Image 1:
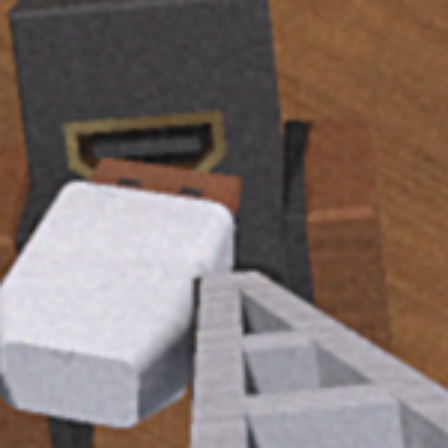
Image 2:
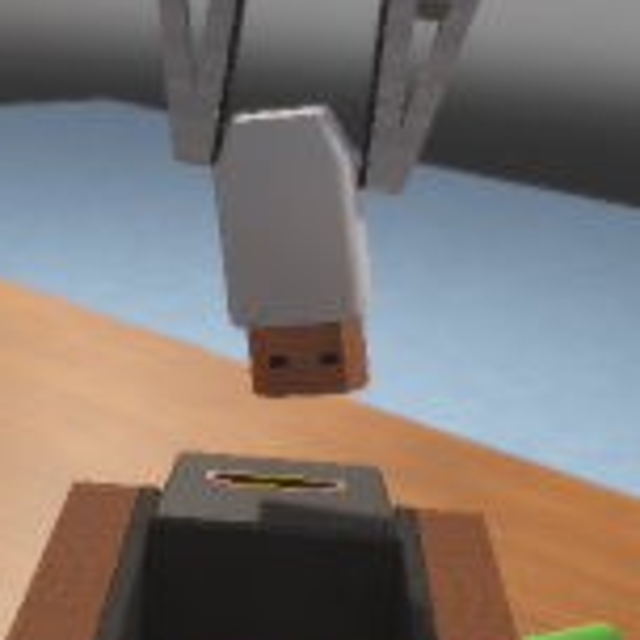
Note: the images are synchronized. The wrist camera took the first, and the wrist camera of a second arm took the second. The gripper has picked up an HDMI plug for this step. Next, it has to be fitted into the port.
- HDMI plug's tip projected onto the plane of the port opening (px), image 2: (305, 485)
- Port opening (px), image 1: (146, 150)
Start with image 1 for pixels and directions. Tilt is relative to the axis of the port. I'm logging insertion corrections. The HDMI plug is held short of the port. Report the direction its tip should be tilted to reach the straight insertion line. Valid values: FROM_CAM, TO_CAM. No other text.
FROM_CAM
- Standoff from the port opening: 11 mm
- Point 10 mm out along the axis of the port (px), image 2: (281, 394)
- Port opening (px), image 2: (275, 482)
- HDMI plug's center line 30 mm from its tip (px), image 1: (80, 361)
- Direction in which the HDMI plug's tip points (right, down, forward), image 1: [0.25, -0.32, 0.91]
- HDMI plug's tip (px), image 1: (170, 186)
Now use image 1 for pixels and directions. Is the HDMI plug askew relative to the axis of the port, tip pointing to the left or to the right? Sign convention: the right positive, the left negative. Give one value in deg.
6
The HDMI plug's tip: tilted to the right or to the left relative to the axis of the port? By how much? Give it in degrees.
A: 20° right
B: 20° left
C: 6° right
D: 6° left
C
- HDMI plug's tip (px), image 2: (310, 390)
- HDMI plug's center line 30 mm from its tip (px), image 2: (282, 140)
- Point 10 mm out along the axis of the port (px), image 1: (135, 181)
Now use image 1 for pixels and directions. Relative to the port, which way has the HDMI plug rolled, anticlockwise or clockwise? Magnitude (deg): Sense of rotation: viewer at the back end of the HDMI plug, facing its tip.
Clockwise, 10°
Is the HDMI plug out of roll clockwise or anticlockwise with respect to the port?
Clockwise
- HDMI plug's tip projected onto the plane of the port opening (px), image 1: (180, 153)
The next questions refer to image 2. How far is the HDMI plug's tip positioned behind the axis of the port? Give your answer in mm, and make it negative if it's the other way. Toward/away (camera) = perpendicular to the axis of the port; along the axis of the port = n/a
-1
